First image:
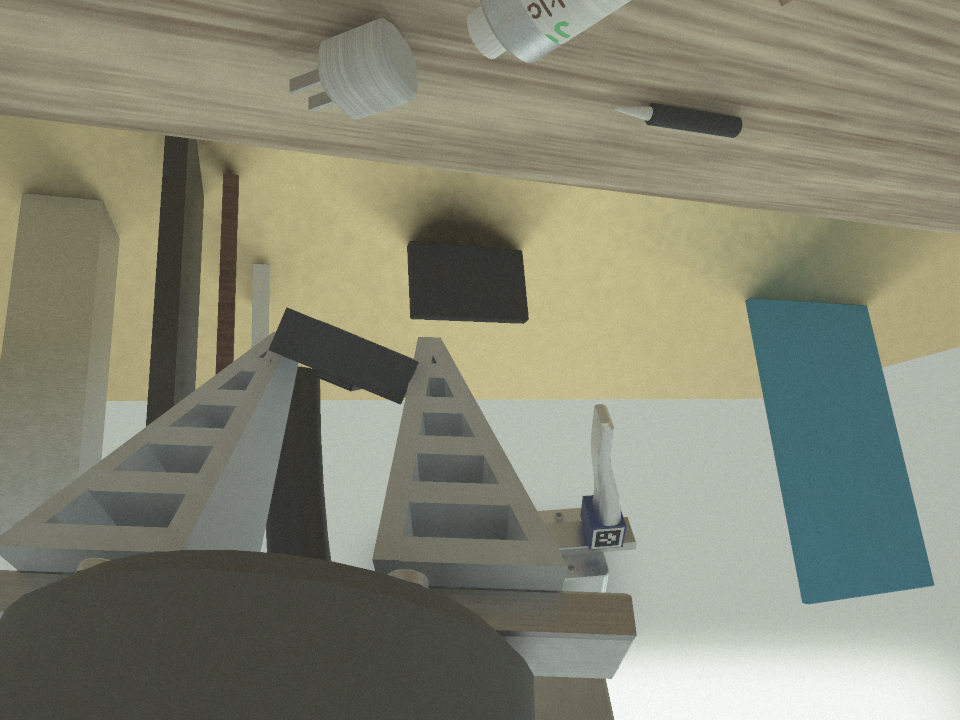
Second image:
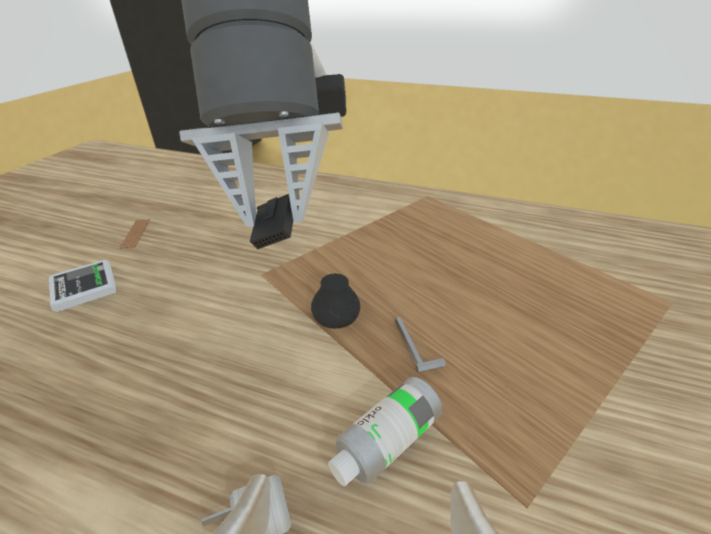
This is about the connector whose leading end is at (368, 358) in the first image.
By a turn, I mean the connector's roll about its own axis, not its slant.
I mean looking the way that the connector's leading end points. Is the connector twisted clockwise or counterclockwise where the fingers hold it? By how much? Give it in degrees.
21° clockwise
